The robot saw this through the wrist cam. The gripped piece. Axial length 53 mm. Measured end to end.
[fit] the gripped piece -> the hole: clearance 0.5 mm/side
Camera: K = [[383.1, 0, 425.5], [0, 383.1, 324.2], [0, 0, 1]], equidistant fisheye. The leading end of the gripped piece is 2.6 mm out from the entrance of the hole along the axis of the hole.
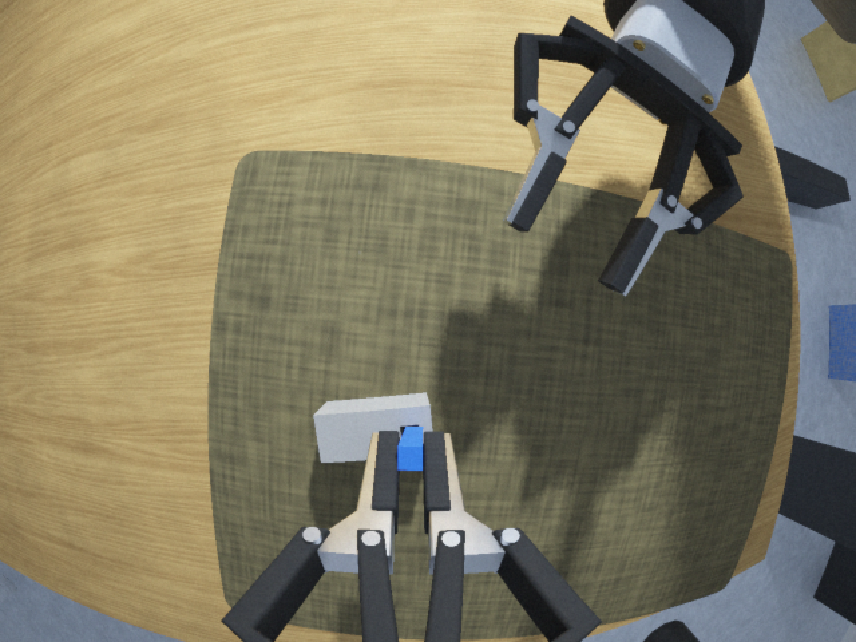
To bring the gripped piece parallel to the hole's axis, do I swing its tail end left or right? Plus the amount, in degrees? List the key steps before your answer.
Leading end at (414, 435)
50 mm back along its center line: (410, 456)
If it were straight, that would be at (418, 481)
The difference has a component of 6.2 px left
At about 3.27 px/mm, that's 6.2 / 3.27 = 1.9 mm
Its tail end leans asin(1.9 / 50) = 2° that way, so its leading end points right
Final answer: right, 2°
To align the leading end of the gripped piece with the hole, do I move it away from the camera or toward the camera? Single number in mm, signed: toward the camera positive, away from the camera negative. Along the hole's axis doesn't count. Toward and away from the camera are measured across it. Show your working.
Leading end at (414, 435), hole at (410, 435)
Gap along the axis ≈ 2.6 mm
Pushed straight in, it lands at (414, 433)
Its miss has a component of 1.5 px toward the camera
Scale that way ≈ 2.15 px/mm
Offset = 1.5 / 2.15 = 0.7 mm
Final answer: -0.7
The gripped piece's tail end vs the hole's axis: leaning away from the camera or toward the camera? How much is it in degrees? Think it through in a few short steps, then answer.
If it were straight, the gripped piece would be seen about 17° from end-on
It's seen about 8° from end-on
Its tail end leans 17 - 8 = 9° toward the camera, so its leading end points away from the camera
Final answer: toward, 9°
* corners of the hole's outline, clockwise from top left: (399, 427), (418, 425), (420, 443), (401, 444)
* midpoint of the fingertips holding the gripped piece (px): (411, 445)
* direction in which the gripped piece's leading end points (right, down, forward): [-0.01, 0.15, 0.99]
